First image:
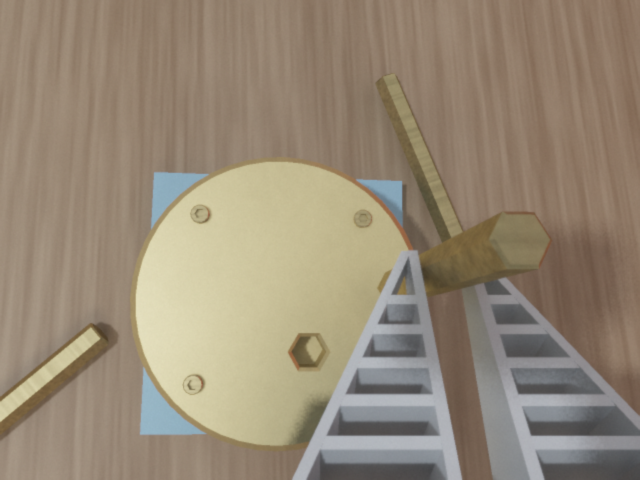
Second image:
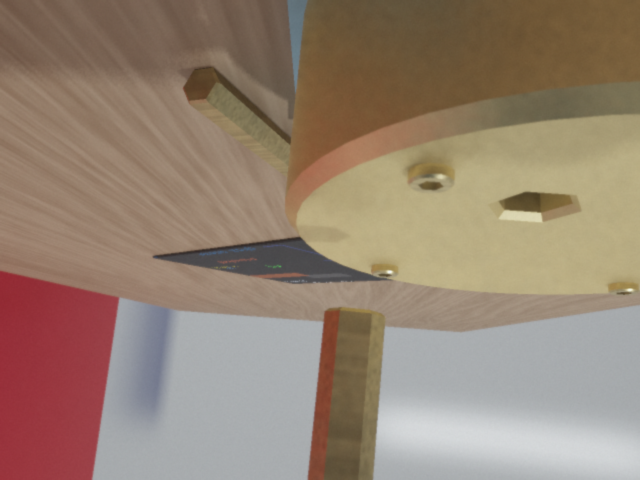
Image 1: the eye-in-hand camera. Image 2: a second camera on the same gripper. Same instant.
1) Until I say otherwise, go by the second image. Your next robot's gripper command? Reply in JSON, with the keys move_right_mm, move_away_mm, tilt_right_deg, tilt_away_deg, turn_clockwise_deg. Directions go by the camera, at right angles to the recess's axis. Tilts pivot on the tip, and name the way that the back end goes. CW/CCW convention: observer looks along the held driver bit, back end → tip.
{"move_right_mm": 21.7, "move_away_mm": -11.7, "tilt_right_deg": 2, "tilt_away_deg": -3, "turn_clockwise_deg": 1}
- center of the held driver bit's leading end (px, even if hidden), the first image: [393, 288]
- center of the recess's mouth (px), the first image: [309, 352]
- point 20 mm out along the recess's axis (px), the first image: [316, 359]
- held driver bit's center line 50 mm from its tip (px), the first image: [481, 254]
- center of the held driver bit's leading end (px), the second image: [355, 310]
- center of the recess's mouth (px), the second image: [534, 207]
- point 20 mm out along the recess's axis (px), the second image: [540, 388]
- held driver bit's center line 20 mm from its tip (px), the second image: [341, 464]
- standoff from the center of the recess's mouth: 10.9 mm
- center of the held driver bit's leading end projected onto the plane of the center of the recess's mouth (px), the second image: [359, 235]
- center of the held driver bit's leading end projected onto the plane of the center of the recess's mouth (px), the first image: [383, 289]
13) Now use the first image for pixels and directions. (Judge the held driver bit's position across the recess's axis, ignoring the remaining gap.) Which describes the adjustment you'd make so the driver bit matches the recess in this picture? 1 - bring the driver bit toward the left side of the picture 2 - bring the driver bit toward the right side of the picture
1
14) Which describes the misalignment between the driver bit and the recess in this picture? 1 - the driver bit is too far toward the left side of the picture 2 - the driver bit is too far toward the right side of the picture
2
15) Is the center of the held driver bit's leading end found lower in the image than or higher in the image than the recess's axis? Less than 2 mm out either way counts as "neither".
higher
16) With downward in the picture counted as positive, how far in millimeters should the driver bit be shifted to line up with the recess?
+15.5 mm
